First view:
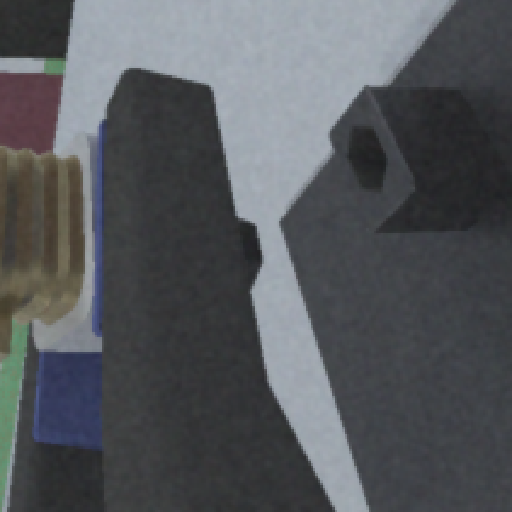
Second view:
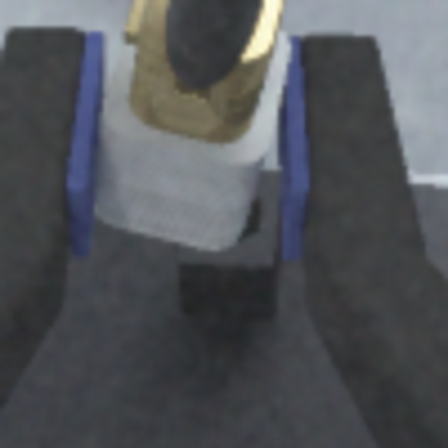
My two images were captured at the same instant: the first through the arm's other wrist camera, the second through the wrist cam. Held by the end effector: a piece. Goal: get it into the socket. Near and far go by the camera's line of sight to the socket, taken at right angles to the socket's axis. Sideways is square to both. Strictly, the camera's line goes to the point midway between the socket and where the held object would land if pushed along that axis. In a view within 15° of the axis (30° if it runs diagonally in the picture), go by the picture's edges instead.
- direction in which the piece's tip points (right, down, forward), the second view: [-0.17, 0.67, 0.72]
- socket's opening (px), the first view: (365, 157)
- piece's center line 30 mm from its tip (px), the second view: (205, 51)
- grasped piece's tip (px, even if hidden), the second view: (171, 198)
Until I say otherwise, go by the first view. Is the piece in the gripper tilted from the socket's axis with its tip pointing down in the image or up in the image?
down
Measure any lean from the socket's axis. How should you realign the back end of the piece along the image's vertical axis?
Tilt it down
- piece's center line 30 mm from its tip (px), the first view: (25, 233)
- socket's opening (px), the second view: (230, 214)
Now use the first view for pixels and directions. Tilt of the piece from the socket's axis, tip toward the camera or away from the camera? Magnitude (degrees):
away, 9°
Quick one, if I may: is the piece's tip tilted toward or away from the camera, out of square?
Away
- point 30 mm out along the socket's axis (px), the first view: (169, 157)
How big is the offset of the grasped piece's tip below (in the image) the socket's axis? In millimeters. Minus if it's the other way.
+10.7
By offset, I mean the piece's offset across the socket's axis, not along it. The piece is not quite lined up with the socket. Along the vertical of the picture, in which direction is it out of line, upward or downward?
Downward
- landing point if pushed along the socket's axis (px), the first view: (376, 246)
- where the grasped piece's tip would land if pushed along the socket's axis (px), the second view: (181, 274)
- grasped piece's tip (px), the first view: (245, 252)
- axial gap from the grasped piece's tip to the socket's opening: 19.8 mm
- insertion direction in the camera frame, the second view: [0.01, 0.67, 0.74]
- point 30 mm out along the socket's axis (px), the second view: (223, 89)
